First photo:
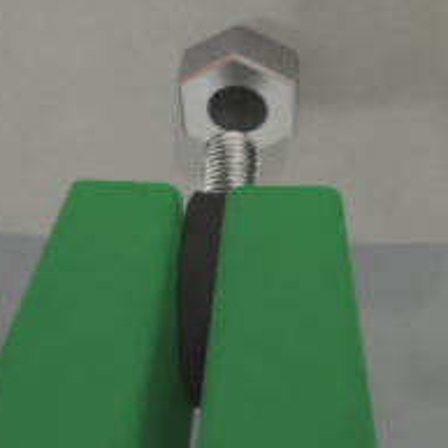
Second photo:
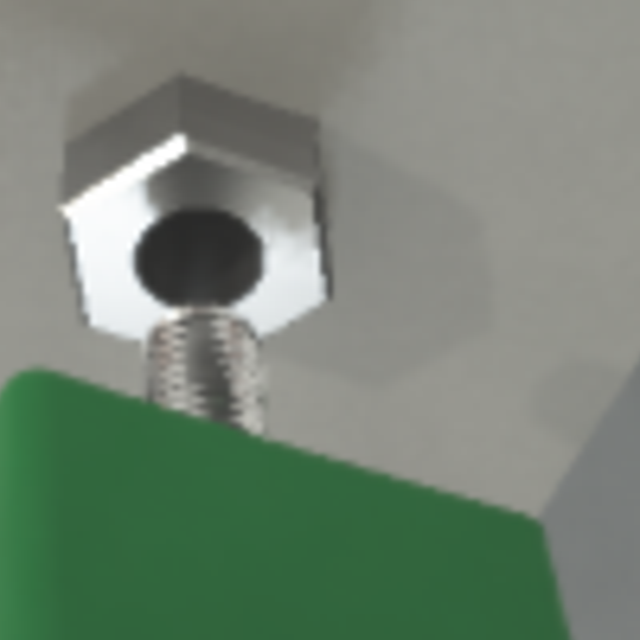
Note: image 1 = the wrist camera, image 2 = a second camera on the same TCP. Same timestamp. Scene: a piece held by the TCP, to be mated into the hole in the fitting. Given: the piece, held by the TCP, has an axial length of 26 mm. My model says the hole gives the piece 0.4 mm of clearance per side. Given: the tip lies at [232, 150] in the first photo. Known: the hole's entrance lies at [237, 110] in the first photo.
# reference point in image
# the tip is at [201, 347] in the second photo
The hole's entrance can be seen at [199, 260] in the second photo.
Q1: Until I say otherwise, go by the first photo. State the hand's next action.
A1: It's lined up and straight, so guide it straight in.
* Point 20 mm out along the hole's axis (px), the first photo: [217, 263]
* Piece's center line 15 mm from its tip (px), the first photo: [216, 272]
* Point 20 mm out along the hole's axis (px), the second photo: [207, 581]
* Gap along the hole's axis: 5.9 mm
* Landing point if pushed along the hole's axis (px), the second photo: [199, 260]
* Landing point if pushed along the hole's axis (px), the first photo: [237, 110]
